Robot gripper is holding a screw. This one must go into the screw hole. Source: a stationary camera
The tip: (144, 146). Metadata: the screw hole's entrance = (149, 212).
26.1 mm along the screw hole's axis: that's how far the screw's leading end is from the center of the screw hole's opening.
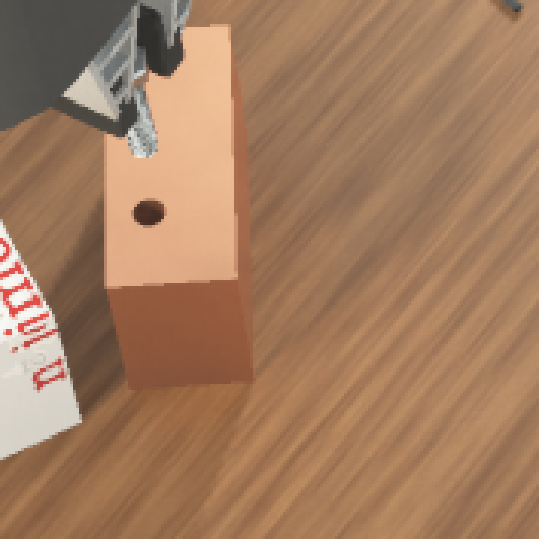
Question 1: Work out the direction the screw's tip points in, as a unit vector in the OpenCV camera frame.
[0.02, 0.39, 0.92]
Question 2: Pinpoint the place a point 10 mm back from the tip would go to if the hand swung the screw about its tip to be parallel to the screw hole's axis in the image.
(138, 115)
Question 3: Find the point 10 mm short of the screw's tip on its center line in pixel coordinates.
(137, 122)
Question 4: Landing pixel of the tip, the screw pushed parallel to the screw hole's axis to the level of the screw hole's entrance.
(159, 221)
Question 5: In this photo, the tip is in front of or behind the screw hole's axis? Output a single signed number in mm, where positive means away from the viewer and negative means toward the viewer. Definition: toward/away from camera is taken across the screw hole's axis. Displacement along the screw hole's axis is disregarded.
-3
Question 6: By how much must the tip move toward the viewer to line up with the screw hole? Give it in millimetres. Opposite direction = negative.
-3
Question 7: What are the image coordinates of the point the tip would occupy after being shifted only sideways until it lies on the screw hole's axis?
(133, 136)
